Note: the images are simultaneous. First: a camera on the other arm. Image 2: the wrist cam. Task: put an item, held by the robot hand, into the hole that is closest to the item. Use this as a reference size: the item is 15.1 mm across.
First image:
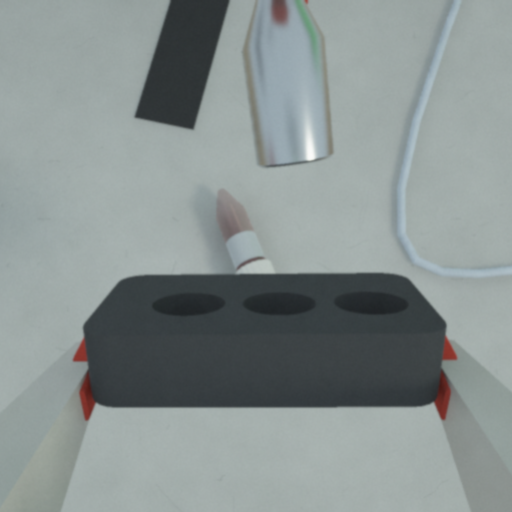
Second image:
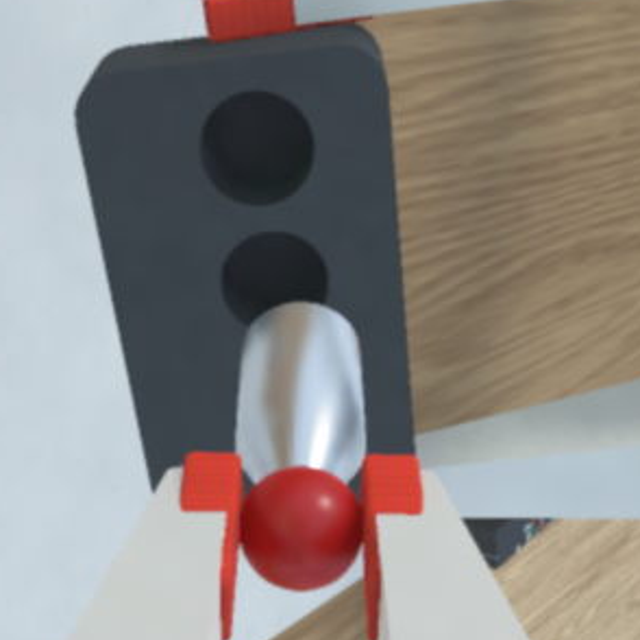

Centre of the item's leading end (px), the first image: (295, 161)
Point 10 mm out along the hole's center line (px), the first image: (279, 258)
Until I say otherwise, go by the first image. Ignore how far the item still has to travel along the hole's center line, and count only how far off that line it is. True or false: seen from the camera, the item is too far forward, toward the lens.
True
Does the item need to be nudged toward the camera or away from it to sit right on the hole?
Away from it
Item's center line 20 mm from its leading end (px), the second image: (300, 446)
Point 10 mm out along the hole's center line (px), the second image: (273, 310)
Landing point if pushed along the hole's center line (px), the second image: (302, 263)
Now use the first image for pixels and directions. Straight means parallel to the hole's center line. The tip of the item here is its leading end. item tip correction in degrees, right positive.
-7
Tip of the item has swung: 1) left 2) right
2
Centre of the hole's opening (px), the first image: (279, 303)
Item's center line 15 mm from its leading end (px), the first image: (286, 76)
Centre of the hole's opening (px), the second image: (274, 283)
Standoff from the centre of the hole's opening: 30.3 mm
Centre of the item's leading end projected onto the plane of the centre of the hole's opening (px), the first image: (292, 309)
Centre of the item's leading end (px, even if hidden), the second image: (300, 351)
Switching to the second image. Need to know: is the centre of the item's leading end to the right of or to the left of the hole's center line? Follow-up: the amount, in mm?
4.0 mm right
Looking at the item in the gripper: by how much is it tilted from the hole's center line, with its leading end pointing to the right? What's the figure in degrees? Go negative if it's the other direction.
-1
